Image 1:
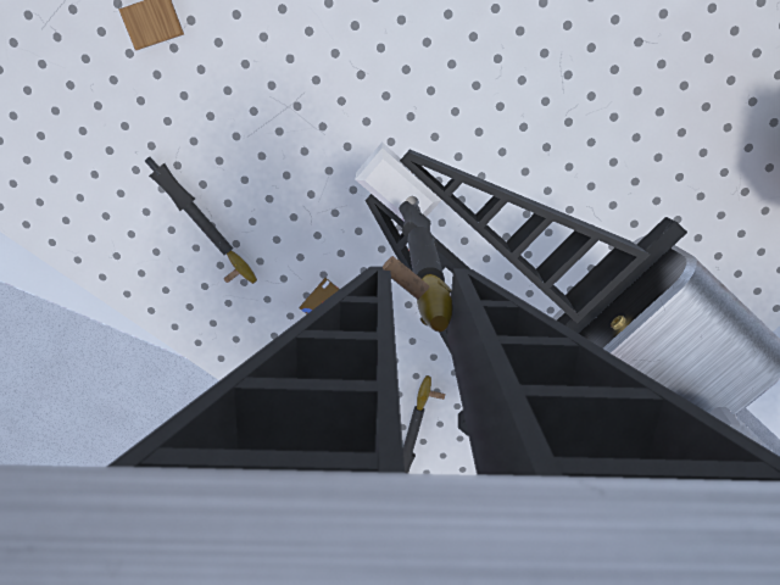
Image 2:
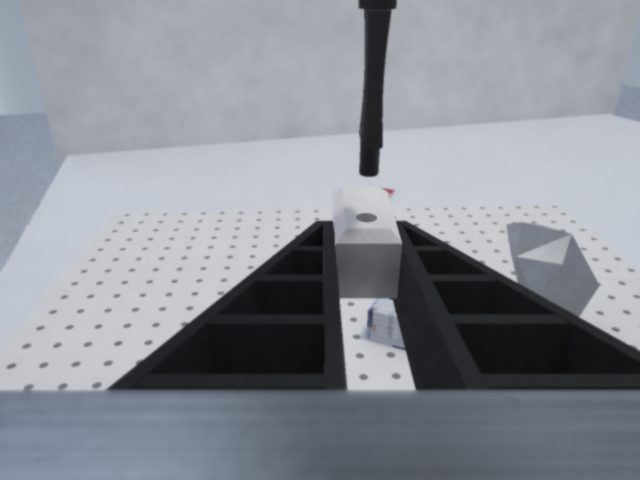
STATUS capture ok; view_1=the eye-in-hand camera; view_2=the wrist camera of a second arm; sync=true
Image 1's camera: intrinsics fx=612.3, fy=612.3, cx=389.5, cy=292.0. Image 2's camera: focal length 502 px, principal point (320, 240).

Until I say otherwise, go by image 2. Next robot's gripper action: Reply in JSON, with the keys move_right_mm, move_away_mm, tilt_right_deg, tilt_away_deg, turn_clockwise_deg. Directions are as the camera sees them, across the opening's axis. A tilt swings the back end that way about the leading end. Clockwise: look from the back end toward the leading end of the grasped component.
{"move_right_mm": 0.0, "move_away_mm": 0.0, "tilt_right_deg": 0, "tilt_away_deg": 0, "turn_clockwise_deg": 0}
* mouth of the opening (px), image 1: (412, 202)
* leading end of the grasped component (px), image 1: (413, 210)
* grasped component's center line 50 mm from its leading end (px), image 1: (425, 261)
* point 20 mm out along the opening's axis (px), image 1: (415, 218)
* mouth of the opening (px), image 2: (366, 217)
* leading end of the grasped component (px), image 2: (368, 173)
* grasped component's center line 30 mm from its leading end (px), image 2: (376, 14)
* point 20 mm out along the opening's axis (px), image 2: (371, 126)
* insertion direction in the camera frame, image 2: [0.00, 0.87, 0.49]
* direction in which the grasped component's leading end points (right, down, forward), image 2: [0.00, 0.87, 0.49]
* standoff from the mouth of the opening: 10.1 mm
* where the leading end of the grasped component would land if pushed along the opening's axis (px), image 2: (366, 217)
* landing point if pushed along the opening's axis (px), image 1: (412, 202)
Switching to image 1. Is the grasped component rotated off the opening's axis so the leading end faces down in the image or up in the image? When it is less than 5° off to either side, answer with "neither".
neither
